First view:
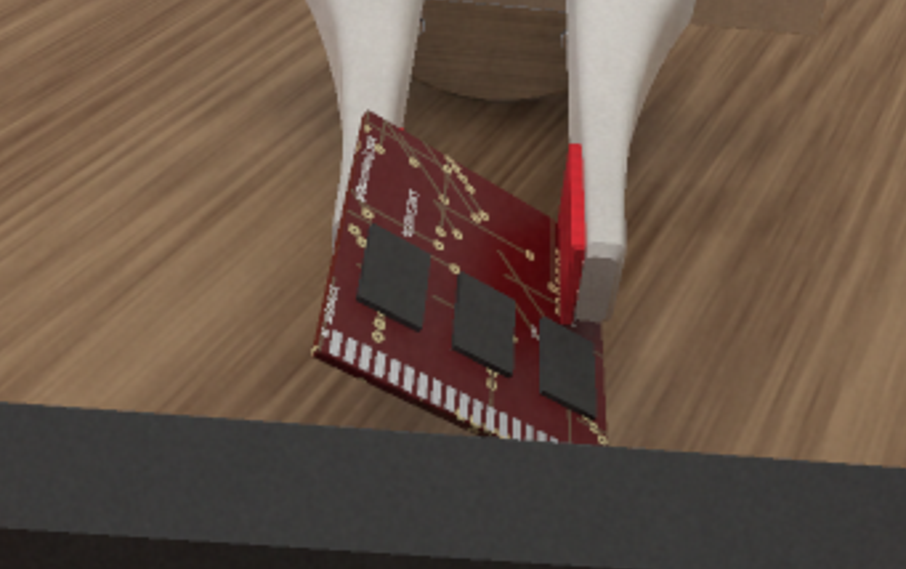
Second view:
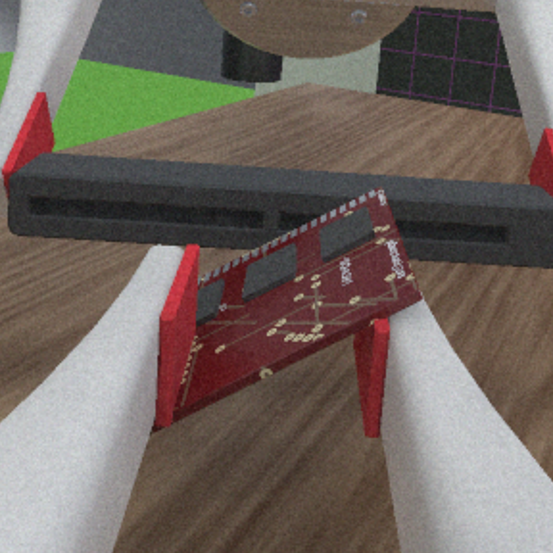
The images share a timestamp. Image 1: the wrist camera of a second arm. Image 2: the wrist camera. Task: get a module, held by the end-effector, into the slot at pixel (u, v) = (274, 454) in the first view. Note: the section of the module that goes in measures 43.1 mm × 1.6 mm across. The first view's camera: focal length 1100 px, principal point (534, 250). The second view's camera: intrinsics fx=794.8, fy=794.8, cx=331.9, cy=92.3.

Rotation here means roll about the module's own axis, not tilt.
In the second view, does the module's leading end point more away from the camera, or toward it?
away
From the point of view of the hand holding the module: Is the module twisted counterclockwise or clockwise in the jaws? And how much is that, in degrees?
32° counterclockwise
